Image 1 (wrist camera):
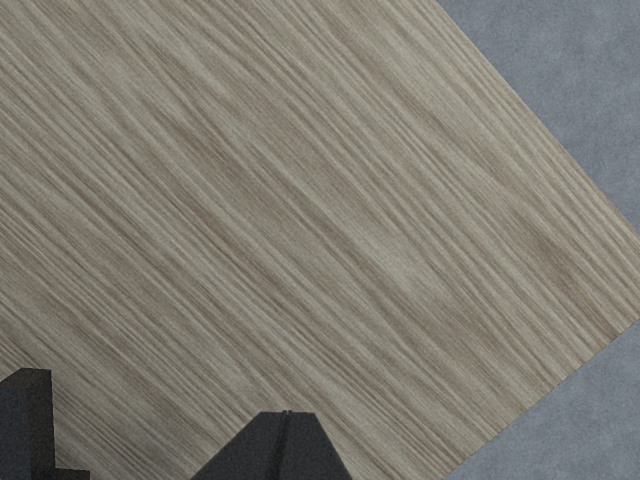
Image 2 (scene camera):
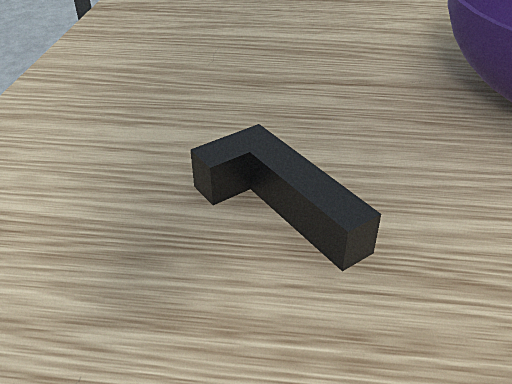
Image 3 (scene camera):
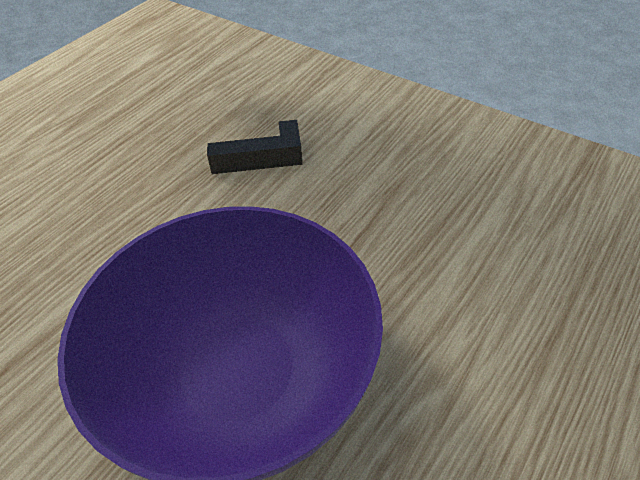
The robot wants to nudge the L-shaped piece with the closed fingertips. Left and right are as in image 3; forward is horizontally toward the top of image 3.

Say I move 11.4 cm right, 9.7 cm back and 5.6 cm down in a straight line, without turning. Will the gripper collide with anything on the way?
No
